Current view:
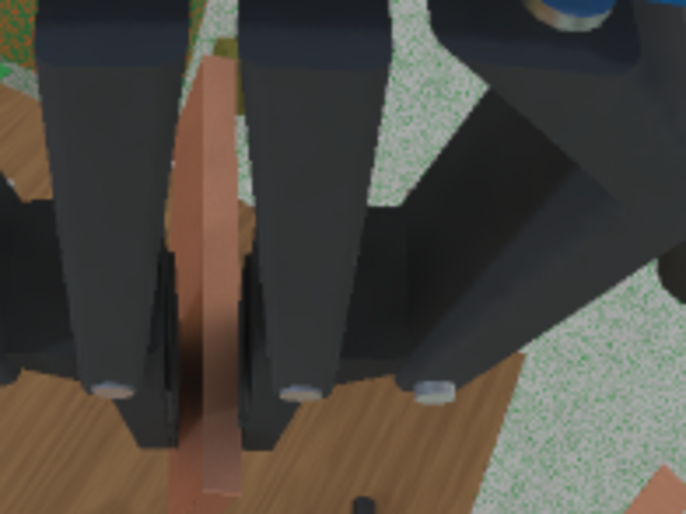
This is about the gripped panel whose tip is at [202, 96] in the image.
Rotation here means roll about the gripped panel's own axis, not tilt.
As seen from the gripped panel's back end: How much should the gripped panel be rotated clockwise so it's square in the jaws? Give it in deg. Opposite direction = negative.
-13
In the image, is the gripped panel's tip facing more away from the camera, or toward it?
Away
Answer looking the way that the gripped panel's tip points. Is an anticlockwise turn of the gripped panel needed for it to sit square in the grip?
Yes
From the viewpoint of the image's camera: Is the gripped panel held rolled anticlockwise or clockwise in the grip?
Clockwise
